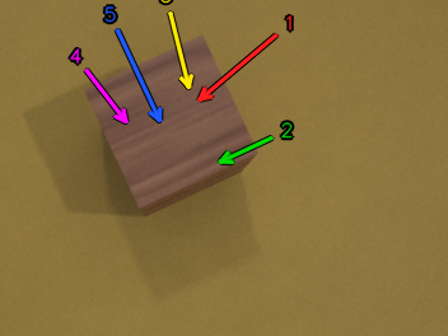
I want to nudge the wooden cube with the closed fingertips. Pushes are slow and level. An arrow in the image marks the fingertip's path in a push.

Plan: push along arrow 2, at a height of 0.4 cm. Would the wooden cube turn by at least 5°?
Yes.

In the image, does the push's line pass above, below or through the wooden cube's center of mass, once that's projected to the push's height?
Below it

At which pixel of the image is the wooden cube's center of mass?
(170, 135)

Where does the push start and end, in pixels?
From (271, 138) to (220, 161)
